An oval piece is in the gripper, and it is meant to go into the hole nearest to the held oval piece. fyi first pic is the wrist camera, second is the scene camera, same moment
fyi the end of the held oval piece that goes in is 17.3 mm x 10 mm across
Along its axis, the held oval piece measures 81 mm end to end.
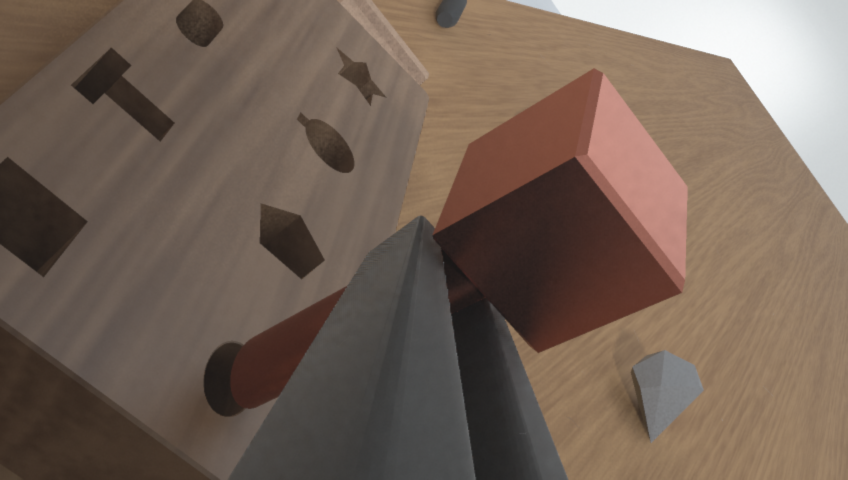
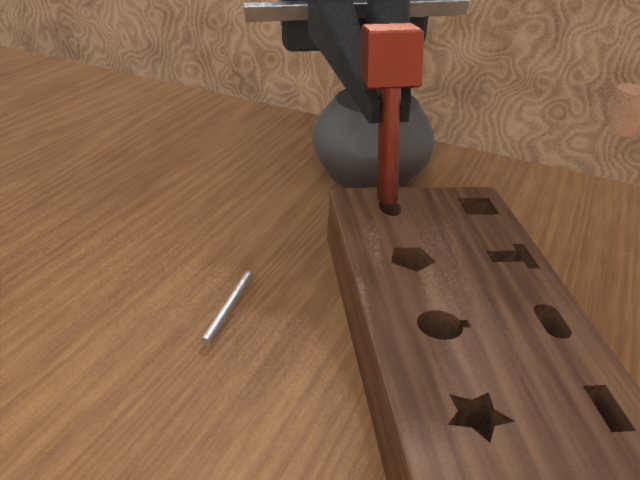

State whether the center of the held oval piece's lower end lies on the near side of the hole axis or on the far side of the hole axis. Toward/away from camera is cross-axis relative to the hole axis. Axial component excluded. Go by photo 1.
Far side

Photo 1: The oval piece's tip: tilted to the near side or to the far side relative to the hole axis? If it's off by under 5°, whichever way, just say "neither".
Far side

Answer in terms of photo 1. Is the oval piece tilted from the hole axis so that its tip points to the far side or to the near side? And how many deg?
6° to the far side

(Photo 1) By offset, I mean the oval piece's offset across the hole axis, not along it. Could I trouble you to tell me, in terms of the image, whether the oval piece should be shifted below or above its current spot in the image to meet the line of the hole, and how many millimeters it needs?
Above, 1.8 mm

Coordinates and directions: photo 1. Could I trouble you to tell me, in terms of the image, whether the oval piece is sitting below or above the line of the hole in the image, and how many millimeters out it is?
Below, 1.8 mm

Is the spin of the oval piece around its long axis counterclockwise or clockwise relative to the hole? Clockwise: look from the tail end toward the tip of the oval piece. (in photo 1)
Clockwise

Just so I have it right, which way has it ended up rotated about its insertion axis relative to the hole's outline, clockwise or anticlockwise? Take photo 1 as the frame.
Clockwise

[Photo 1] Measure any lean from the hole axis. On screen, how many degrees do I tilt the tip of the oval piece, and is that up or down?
6°, down

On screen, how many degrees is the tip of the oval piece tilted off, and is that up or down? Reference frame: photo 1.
6°, up
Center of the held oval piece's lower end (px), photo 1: (257, 370)
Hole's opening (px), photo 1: (231, 377)
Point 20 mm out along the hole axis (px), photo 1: (302, 325)
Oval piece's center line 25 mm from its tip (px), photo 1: (351, 321)
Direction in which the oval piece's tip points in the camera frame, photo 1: [-0.74, 0.41, 0.54]
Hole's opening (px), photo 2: (390, 206)
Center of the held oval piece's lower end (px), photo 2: (387, 197)
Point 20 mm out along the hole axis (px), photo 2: (394, 170)
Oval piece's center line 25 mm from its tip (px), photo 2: (388, 149)
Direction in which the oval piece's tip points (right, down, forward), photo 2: [0.02, 0.91, 0.41]
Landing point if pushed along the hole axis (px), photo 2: (386, 206)
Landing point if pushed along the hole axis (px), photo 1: (239, 383)

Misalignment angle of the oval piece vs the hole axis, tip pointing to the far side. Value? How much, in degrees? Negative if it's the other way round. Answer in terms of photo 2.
-7

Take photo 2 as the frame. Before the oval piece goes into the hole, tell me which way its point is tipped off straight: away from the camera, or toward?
Toward
